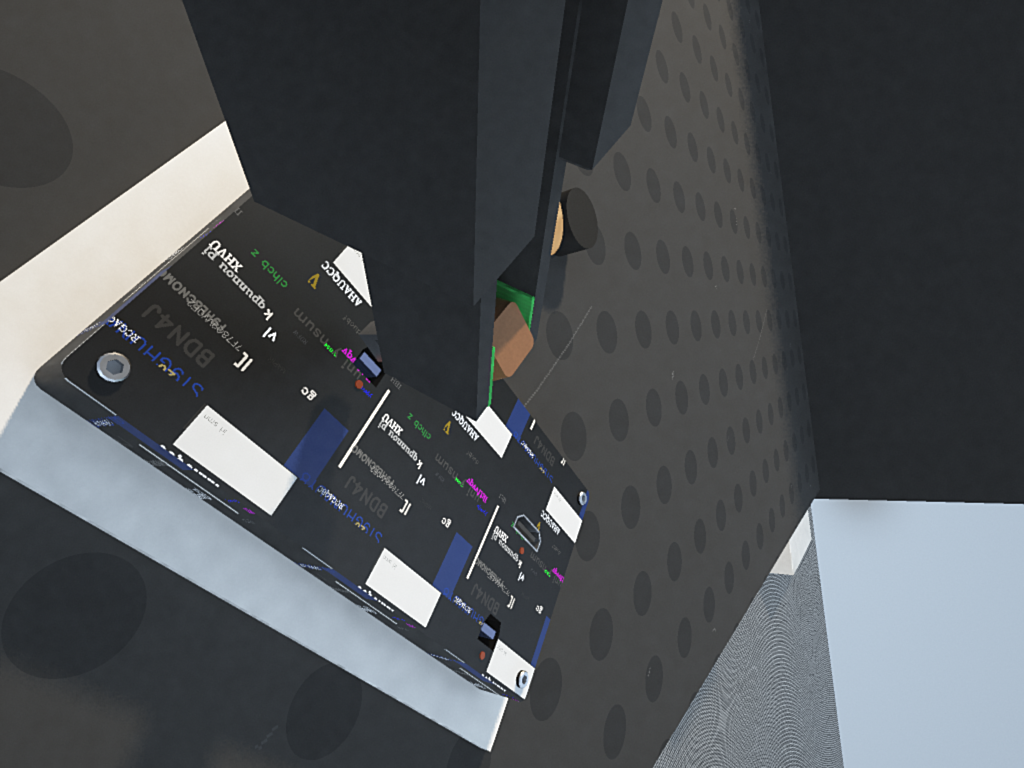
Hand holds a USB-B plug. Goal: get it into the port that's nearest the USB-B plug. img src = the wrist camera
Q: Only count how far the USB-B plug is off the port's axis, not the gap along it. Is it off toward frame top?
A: Yes

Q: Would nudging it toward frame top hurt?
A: Yes

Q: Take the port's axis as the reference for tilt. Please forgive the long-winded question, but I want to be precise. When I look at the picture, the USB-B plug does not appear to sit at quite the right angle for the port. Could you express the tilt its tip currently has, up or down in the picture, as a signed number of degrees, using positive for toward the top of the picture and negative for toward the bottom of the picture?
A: +8°

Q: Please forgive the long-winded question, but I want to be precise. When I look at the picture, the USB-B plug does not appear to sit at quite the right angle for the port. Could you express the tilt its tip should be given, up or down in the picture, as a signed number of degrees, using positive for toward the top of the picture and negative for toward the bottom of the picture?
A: -8°

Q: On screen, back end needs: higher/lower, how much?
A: Higher, 8°

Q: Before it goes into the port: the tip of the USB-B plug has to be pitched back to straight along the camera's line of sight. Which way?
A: Toward the lens

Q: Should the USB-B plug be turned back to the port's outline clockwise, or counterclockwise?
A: counterclockwise

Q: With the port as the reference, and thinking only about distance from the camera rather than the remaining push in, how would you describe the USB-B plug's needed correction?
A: Further from the camera
